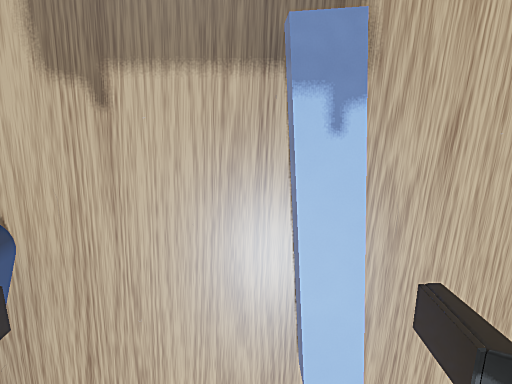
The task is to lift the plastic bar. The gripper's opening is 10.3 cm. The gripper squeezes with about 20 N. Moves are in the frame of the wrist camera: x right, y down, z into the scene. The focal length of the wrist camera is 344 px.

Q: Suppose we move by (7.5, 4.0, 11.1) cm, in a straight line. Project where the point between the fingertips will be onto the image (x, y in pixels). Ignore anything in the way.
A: (366, 312)

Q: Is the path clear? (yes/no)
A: yes
